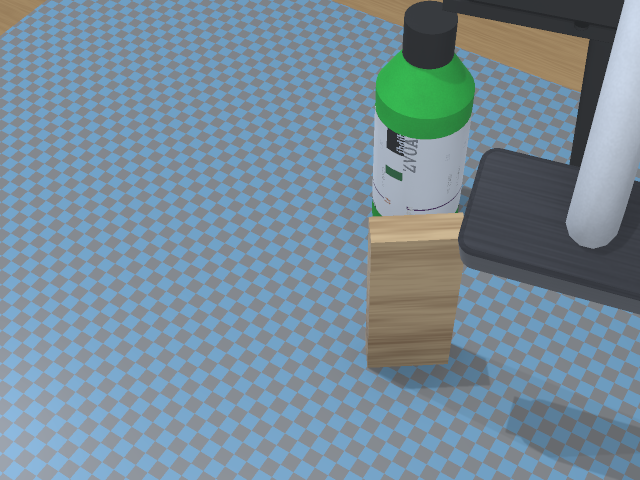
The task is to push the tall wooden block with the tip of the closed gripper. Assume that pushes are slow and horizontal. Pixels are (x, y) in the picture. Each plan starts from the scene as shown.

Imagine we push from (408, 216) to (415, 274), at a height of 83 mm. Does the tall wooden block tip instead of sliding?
Yes.

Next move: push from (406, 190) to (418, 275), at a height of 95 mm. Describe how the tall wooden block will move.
It starts to tip over.
